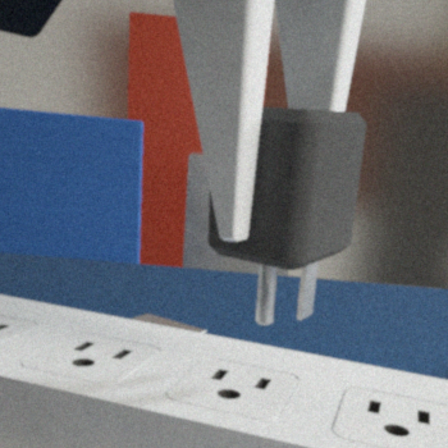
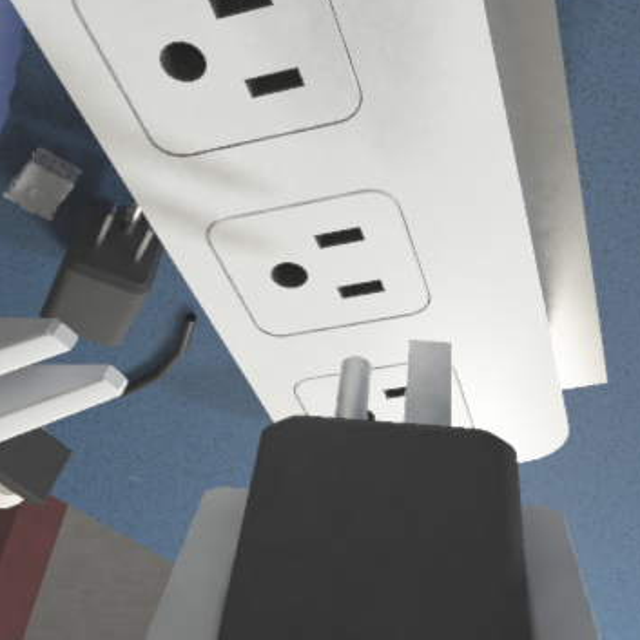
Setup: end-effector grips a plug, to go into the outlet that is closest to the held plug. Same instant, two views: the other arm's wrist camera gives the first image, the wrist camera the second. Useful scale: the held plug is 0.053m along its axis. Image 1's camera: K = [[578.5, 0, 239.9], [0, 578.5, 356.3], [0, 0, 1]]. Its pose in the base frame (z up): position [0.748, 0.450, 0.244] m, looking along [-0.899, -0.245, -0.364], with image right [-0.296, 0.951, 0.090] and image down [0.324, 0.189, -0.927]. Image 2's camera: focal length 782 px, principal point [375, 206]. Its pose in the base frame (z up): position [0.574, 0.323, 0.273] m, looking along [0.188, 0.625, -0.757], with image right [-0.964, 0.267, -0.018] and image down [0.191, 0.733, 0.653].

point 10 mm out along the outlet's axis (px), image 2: [317, 313]

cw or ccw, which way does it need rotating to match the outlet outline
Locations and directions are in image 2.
ccw

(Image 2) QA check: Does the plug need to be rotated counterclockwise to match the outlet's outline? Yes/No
Yes

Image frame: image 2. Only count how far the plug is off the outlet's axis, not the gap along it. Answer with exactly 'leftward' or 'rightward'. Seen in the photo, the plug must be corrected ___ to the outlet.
leftward

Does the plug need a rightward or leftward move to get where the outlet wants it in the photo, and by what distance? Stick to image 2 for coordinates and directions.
Leftward, 12.6 mm
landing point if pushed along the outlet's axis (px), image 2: [394, 283]
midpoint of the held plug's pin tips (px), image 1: [275, 316]
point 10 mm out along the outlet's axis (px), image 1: [239, 351]
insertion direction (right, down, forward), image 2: [0.02, -0.65, 0.76]
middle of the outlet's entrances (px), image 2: [321, 269]
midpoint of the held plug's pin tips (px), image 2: [394, 366]
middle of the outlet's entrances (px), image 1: [235, 385]
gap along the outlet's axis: 17.9 mm

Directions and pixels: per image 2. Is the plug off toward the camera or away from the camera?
away from the camera

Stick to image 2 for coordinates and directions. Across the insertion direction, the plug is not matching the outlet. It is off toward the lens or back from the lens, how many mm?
Back from the lens, 2.6 mm.
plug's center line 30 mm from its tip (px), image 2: [381, 555]
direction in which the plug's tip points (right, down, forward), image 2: [0.07, -0.64, 0.76]

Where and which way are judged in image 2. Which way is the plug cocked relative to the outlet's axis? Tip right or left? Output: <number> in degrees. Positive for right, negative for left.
3.3

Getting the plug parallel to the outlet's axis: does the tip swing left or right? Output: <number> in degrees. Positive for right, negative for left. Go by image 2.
-3.3
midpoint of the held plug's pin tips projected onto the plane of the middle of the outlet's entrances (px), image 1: [268, 375]

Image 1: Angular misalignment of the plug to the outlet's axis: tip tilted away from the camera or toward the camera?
away

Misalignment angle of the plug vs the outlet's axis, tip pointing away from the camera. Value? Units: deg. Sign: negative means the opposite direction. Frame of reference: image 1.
2.6
